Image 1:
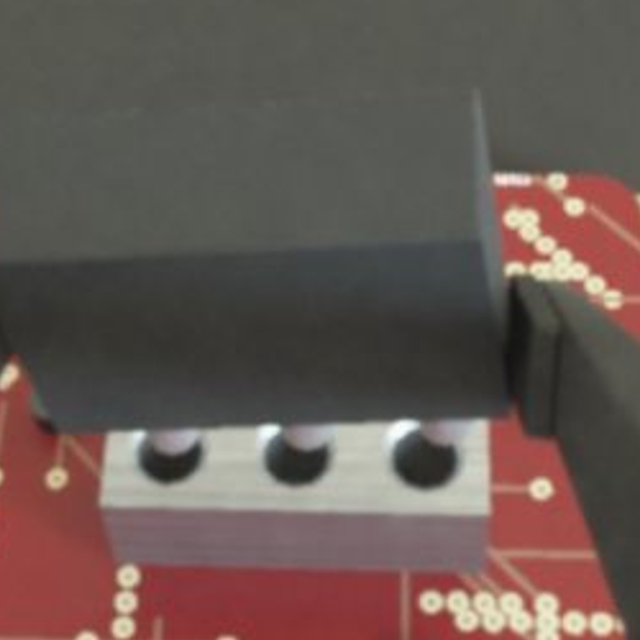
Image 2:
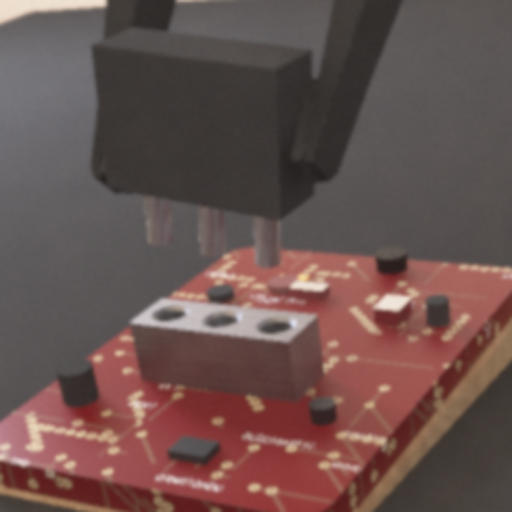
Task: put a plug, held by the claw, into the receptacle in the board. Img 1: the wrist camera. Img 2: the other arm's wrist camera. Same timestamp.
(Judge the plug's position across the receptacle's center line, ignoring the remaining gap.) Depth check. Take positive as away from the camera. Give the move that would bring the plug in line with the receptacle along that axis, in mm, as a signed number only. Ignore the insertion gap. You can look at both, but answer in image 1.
+4

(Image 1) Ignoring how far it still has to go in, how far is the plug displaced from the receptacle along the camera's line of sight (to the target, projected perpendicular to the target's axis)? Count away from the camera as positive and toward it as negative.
-4 mm

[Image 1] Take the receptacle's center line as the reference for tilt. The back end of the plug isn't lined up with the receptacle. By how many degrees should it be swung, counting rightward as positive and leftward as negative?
+6°

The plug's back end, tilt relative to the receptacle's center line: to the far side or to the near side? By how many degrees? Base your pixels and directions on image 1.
far side, 1 degree

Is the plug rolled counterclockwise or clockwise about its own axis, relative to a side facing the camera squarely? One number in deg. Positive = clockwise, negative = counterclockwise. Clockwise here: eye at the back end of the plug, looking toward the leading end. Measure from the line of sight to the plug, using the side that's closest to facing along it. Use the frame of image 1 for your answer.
19
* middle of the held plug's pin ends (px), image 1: (308, 424)
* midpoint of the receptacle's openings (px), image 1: (295, 450)
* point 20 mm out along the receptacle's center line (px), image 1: (283, 342)
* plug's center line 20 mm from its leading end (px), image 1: (267, 305)
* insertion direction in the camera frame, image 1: [0.07, 0.66, 0.75]
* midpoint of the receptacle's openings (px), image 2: (221, 319)
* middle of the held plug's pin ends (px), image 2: (213, 251)
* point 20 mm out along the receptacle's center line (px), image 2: (205, 220)
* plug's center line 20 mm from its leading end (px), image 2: (206, 149)
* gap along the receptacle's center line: 12 mm
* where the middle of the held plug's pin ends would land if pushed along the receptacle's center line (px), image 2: (223, 310)
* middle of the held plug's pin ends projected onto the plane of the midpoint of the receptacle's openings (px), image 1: (314, 487)
